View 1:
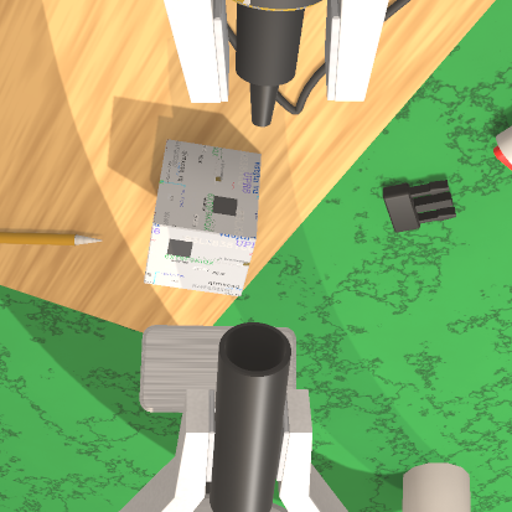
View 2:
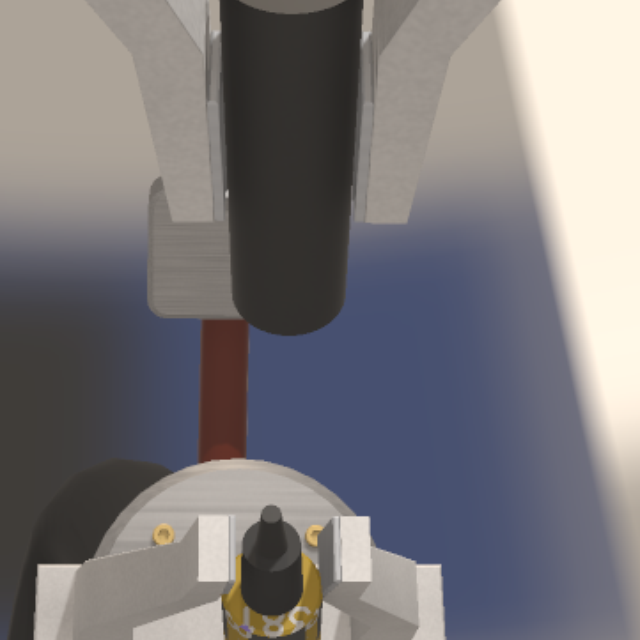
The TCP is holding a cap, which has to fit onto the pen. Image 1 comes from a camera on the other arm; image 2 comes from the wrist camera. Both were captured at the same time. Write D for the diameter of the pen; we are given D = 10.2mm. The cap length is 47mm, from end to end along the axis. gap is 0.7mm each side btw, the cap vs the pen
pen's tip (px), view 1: [261, 121]
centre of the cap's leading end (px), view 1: [255, 347]
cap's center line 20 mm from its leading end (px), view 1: [248, 417]
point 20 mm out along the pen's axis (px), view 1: [253, 219]
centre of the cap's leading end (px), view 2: [288, 292]
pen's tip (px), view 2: [271, 513]
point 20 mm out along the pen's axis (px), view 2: [270, 439]
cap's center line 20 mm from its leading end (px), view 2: [289, 174]
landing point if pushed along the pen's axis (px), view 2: [286, 509]
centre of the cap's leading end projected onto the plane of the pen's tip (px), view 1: [276, 124]
